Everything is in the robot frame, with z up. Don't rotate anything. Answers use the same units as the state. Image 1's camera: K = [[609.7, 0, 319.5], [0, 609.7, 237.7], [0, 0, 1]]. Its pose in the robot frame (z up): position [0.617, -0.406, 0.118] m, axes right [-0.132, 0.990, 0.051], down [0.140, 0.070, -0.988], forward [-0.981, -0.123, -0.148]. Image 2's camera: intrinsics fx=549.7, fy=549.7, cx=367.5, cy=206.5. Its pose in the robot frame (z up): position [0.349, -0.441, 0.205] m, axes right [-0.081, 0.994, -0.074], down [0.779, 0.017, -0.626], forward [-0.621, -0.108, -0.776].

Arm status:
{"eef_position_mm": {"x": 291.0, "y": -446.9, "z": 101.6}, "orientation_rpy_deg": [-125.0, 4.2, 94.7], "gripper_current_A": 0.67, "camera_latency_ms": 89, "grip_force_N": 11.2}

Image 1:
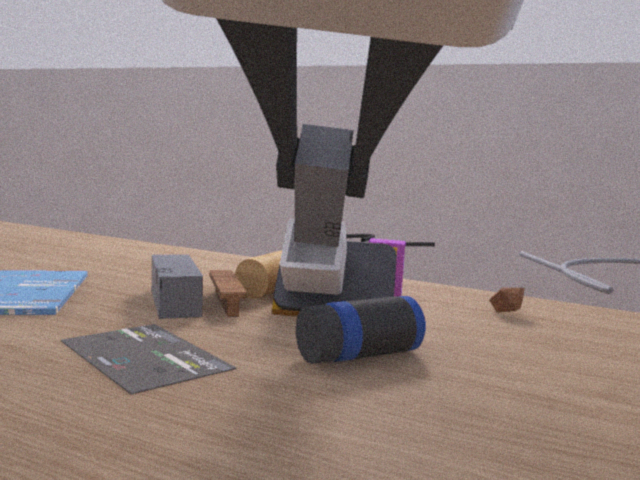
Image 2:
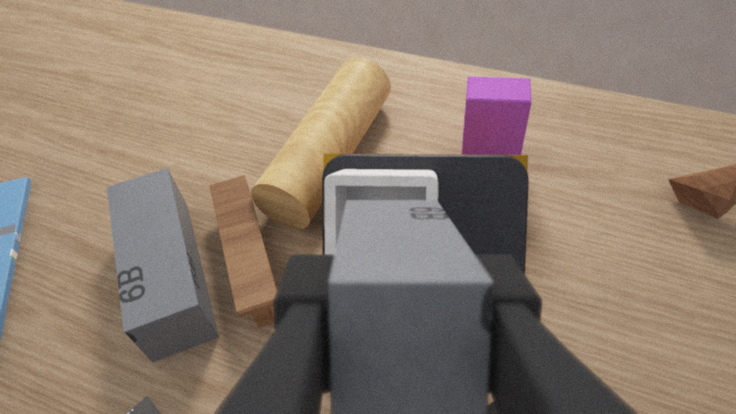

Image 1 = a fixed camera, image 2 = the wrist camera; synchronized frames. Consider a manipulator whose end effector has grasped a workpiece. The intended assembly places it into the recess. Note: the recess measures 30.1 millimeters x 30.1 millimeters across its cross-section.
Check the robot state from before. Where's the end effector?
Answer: {"x": 291.0, "y": -446.9, "z": 101.6}
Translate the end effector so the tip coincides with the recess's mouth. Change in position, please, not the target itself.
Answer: {"x": -14.2, "y": -5.0, "z": -13.2}
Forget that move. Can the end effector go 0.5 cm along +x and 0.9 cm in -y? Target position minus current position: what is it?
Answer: {"x": 5.0, "y": -9.0, "z": 0.0}
